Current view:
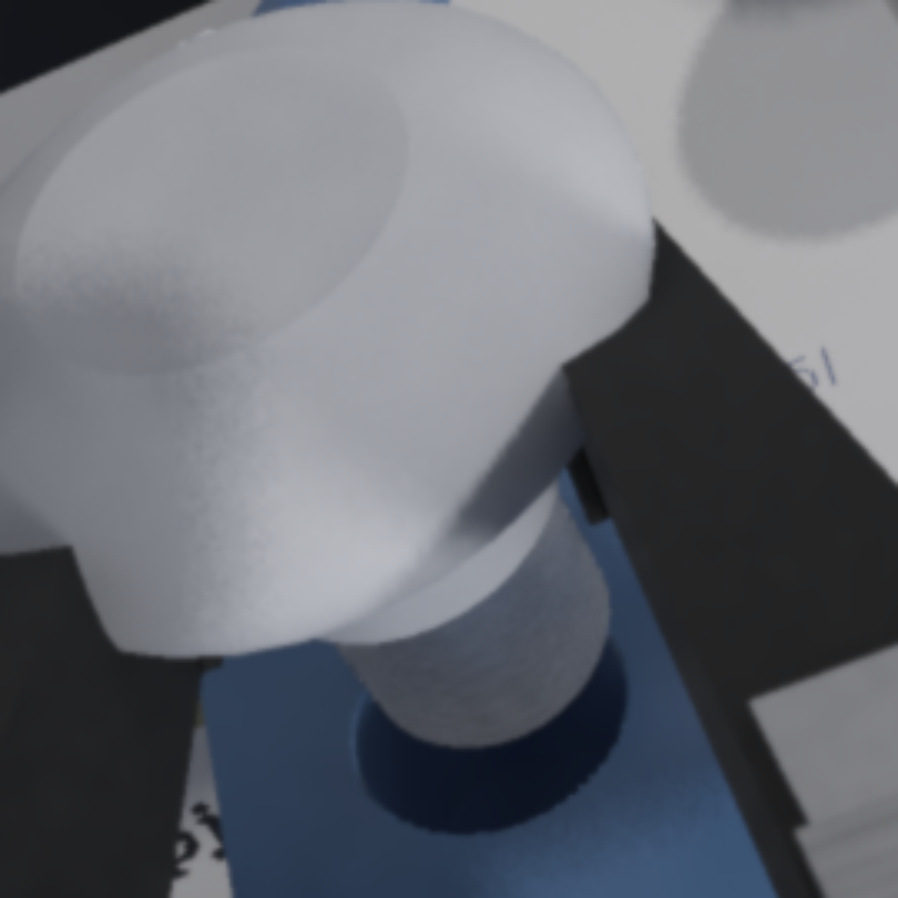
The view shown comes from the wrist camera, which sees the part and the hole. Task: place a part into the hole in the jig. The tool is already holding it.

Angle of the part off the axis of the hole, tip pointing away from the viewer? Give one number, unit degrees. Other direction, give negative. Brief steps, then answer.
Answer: Tip at (489, 634)
50 mm back along its center line: (263, 287)
If it were straight, that would be at (305, 212)
The difference has a component of 45.6 px toward the viewer
At about 7.79 px/mm, that's 45.6 / 7.79 = 5.9 mm
Its rear end leans asin(5.9 / 50) = 7° that way, so its tip points away from the viewer
=> 7
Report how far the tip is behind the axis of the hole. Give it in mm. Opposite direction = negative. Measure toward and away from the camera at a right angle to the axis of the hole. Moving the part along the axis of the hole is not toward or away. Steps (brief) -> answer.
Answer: Tip at (489, 634), hole at (488, 710)
Gap along the axis ≈ 5.4 mm
Pushed straight in, it lands at (506, 672)
Its miss has a component of 26.5 px away from the viewer
Scale that way ≈ 8.46 px/mm
Offset = 26.5 / 8.46 = 3.1 mm
=> 3.1
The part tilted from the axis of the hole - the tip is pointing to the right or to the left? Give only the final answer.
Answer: Right
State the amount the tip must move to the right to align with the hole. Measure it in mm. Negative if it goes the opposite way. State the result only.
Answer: -2.9
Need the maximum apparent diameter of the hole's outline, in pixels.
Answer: 283
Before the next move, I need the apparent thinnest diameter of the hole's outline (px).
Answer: 216
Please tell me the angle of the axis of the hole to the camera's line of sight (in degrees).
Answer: 41
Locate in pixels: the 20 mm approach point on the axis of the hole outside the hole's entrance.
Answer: (421, 563)
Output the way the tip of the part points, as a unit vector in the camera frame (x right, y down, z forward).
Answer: [0.35, 0.64, 0.69]
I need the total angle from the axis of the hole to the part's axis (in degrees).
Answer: 9
